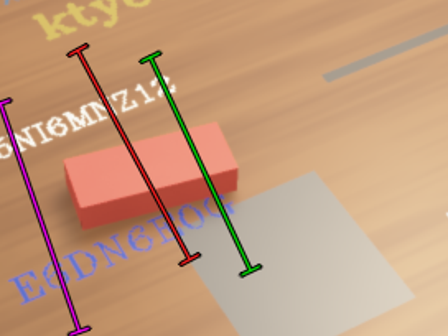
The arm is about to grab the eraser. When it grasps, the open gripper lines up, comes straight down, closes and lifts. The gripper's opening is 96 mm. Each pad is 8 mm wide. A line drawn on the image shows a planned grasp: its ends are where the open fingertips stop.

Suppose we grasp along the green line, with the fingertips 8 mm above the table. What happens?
It's held firmly, and lifts cleanly.
